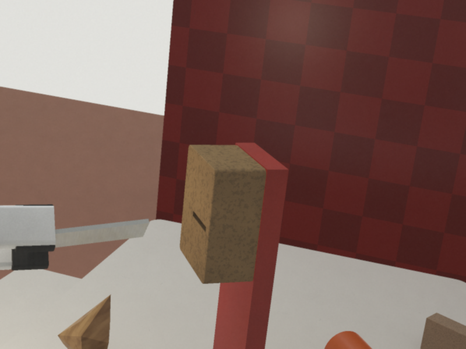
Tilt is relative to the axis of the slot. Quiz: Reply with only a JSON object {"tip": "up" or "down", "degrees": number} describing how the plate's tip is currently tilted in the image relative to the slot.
{"tip": "up", "degrees": 5}

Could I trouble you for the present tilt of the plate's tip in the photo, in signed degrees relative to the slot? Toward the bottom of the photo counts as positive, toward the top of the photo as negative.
-5°

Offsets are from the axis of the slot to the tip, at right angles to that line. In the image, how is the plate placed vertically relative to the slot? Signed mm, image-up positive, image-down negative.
-3 mm

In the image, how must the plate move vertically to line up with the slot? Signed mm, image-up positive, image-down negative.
+3 mm

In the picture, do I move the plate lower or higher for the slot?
Move it higher in the picture.

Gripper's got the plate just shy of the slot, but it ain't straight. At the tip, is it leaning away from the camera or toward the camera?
Toward

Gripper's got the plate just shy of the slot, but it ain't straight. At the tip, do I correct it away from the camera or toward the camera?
Away

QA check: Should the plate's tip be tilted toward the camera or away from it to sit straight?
The tip should be tilted 3° away from the camera.
